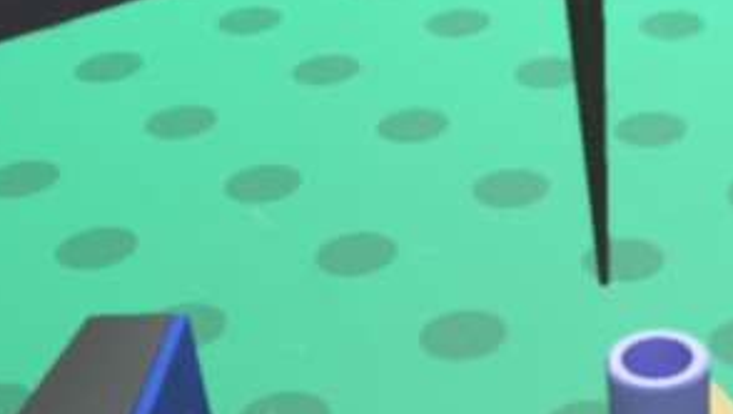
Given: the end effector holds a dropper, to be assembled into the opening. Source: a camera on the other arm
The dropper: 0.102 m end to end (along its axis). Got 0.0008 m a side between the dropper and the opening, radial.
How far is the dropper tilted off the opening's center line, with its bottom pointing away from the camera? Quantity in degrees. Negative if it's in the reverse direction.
0
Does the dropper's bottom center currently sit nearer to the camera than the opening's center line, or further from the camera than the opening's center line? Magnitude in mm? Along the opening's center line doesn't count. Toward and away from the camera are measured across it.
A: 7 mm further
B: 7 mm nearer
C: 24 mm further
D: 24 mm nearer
A
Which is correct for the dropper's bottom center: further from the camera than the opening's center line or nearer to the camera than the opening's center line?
further
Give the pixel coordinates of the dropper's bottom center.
x=604, y=283
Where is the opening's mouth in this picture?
x=657, y=357
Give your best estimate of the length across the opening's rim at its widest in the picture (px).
73
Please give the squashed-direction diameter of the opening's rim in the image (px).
43
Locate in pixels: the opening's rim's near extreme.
x=658, y=379
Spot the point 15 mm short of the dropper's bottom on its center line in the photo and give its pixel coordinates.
x=594, y=139
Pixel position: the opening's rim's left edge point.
x=620, y=359
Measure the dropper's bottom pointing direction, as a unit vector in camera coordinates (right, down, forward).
[0.03, 0.76, 0.65]
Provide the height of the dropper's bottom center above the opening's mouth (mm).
4
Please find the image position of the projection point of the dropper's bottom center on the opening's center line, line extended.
x=655, y=324
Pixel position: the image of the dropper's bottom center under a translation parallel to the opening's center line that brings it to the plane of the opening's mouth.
x=606, y=316
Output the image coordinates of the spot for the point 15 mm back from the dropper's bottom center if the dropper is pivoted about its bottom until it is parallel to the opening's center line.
x=594, y=139
